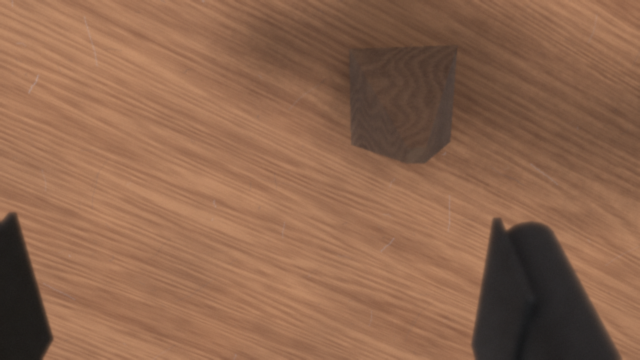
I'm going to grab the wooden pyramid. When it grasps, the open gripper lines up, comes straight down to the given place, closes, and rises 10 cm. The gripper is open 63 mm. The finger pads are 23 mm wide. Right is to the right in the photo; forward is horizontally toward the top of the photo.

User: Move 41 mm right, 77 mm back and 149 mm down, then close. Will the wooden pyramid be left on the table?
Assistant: Yes.

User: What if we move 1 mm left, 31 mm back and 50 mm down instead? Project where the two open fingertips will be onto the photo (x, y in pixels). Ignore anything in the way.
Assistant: [147, 246] and [413, 249]

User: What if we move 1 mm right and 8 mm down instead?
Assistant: [61, 245] and [474, 250]
